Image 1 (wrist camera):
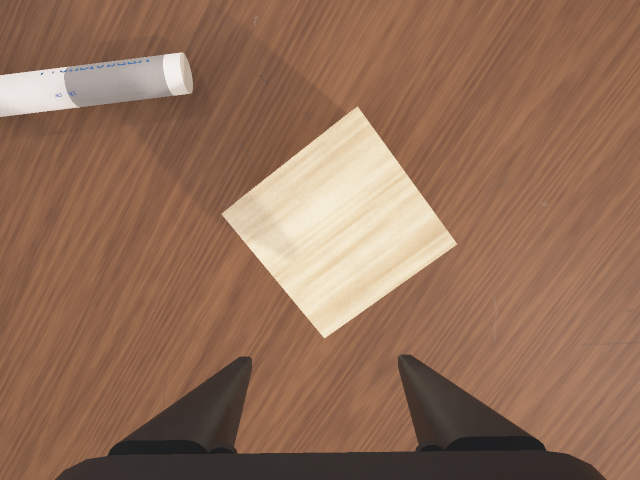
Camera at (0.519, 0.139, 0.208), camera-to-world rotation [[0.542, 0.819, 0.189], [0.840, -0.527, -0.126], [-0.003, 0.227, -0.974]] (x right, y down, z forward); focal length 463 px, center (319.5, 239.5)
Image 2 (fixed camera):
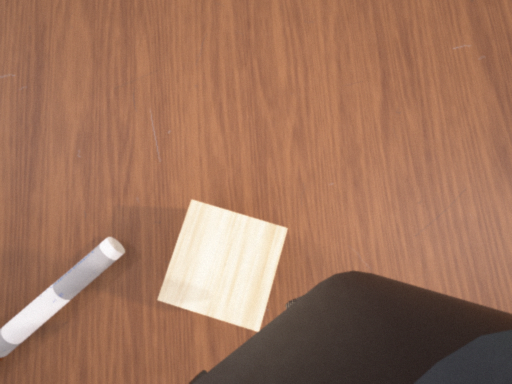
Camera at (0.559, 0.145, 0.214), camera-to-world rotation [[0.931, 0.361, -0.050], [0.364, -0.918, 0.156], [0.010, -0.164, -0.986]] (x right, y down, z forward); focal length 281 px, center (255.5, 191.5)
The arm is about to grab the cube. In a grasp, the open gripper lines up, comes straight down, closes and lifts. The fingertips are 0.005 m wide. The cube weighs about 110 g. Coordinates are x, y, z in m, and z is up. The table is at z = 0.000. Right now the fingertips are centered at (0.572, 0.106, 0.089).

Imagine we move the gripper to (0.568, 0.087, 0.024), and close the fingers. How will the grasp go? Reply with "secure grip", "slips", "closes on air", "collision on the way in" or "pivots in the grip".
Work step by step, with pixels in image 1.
Open fingertips: (230, 302) and (328, 301)
Their height above the table: 0.024 m
Way in: a finger hits the cube at (337, 328).
Answer: collision on the way in

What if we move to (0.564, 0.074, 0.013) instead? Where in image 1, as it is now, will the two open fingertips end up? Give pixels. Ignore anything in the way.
(208, 301) and (300, 299)

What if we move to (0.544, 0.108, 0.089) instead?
(197, 279) and (350, 276)
